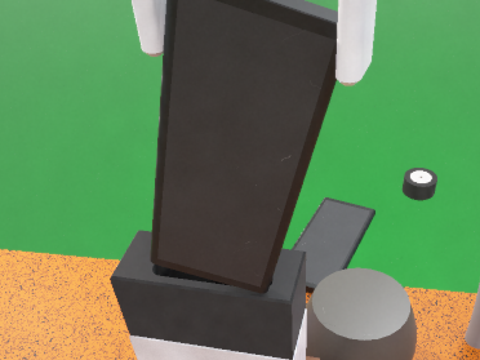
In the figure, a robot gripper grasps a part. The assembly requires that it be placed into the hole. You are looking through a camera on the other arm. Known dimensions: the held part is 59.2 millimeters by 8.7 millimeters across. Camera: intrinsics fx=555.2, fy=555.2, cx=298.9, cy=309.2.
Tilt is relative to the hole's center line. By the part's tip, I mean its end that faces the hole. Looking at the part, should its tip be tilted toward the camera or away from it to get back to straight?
toward

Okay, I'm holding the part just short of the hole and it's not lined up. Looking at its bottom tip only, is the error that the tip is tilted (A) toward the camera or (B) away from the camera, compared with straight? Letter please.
B

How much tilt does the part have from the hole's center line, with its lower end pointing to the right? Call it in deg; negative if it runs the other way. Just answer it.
-13

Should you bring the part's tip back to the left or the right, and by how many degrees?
The right, 13°

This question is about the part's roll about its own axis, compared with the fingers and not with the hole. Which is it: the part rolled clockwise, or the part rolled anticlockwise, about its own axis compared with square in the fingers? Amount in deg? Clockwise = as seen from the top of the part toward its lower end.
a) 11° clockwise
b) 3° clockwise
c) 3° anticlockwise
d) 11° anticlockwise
d

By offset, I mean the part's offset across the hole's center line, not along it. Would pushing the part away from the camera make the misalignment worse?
No

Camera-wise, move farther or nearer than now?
Farther

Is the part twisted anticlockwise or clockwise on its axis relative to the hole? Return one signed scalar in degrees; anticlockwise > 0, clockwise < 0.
3

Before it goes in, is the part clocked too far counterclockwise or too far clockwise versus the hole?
counterclockwise
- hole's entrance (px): (212, 273)
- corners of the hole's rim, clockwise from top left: (158, 257), (275, 272), (269, 291), (149, 274)
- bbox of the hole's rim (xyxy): [149, 257, 275, 291]
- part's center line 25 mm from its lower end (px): (217, 237)
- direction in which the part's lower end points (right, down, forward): [-0.25, 0.60, 0.76]
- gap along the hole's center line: 9 mm
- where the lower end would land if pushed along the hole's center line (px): (212, 285)
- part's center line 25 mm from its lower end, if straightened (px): (203, 234)
